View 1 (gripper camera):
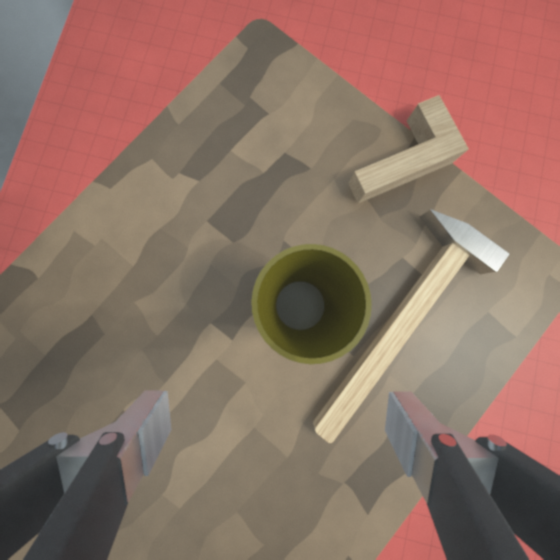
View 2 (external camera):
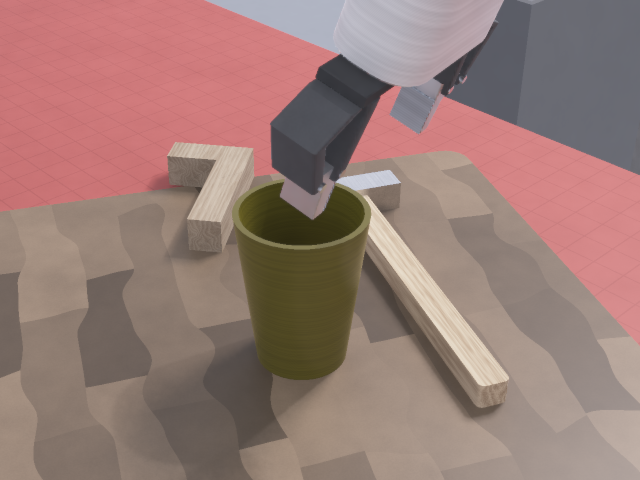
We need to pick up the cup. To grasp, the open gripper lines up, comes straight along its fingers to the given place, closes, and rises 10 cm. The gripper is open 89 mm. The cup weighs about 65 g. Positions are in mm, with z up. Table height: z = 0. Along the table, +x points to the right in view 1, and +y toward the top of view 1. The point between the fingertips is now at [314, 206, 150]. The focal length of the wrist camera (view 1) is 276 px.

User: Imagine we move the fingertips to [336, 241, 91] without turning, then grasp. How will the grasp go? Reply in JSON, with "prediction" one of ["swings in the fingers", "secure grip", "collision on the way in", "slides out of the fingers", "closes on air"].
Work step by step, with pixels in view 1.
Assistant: Open fingertips: [242, 319] and [382, 320]
Their height above the table: 91 mm
Way in: clear.
The fingers overlap it by 9 mm from their tips.
Width at the pads: 73 mm
Once gripped, the pads press on it head-on.
Weight: about 65 g
Center of mass: [304, 304]
The pads can hold that.
Answer: {"prediction": "secure grip"}
